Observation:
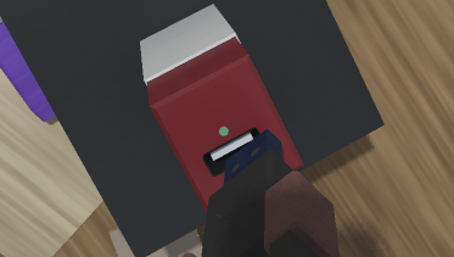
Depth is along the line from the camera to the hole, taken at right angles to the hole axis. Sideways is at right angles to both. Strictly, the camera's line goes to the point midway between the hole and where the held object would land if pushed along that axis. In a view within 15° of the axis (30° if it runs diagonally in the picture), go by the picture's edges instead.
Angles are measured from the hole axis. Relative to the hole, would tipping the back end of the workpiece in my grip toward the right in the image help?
Yes
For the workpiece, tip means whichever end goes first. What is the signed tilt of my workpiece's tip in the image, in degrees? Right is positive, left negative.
15°
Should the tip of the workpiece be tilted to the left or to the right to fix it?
The tip should be tilted to the left.
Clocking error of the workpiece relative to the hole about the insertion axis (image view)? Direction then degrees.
CCW 18 deg
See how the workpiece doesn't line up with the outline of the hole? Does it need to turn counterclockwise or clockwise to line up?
clockwise
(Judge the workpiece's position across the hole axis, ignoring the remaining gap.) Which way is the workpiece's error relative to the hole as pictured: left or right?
Right
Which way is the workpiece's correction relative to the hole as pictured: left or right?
Left
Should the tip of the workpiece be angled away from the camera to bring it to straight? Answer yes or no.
yes
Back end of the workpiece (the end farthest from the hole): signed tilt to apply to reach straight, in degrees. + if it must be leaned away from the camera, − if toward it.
-7°
